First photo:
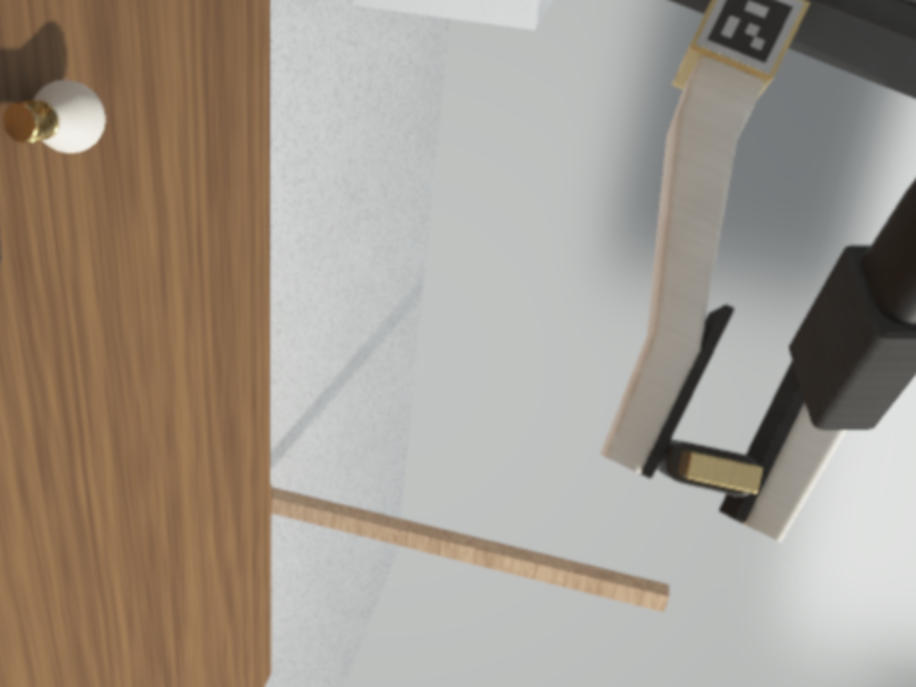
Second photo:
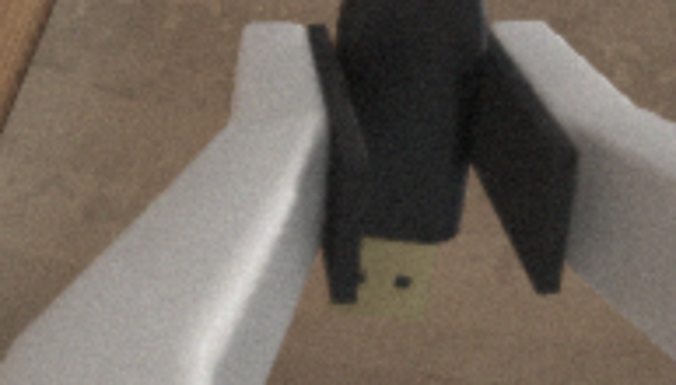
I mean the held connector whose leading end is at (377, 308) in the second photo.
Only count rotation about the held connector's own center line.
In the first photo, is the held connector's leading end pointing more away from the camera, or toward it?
Toward

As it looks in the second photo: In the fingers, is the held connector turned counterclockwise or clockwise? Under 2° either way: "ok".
Clockwise

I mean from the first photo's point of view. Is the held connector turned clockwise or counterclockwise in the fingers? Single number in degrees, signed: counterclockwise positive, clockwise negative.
14
